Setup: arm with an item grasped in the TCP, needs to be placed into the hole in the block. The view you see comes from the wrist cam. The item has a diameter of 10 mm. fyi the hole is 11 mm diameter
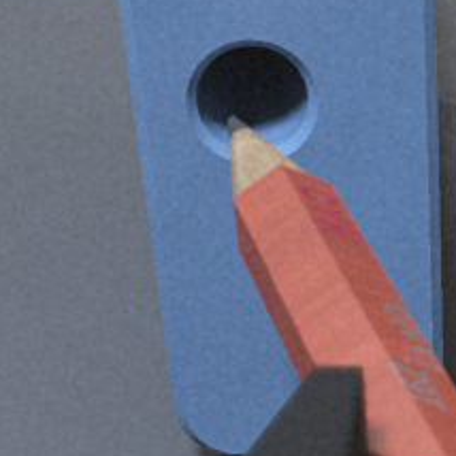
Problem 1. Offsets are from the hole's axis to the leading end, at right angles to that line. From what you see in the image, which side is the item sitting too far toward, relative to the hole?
The left

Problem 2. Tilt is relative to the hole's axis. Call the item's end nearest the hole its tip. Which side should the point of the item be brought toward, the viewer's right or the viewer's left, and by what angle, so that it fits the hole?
The viewer's right, 12°
